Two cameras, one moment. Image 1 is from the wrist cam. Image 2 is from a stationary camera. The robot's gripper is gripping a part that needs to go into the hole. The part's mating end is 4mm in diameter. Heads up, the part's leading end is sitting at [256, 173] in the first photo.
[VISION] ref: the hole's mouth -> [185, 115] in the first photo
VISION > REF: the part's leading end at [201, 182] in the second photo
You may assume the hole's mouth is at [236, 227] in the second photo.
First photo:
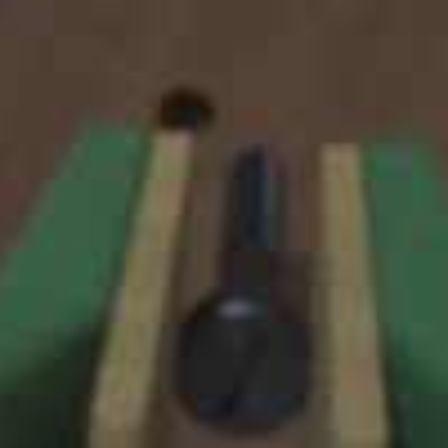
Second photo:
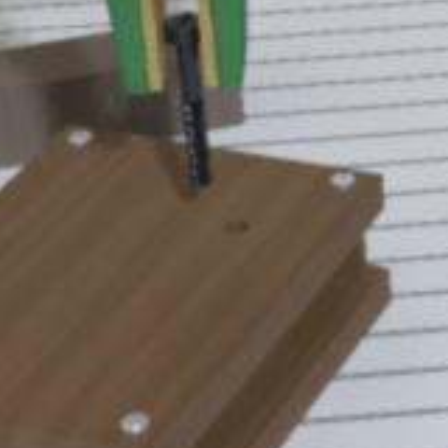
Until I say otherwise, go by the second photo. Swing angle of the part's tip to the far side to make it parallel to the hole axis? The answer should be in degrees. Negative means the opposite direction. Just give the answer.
0
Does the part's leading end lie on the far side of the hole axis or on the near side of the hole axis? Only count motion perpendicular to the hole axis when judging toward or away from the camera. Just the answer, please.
far side
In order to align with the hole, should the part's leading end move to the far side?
no
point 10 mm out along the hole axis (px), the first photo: [177, 160]
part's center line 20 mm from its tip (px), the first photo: [248, 286]
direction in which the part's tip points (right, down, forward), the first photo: [0.02, -0.17, 0.99]
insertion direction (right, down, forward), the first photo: [0.02, -0.16, 0.99]
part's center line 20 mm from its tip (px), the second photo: [190, 81]
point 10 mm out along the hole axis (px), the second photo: [231, 178]
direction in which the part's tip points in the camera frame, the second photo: [0.03, 0.92, 0.39]
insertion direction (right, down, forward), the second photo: [0.03, 0.92, 0.39]
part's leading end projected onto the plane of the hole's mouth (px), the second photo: [206, 226]
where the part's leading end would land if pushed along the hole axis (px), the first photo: [259, 131]
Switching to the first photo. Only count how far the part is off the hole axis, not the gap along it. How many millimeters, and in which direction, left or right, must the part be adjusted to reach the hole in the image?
5.4 mm, left
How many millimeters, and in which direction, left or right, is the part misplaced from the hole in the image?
5.4 mm, right
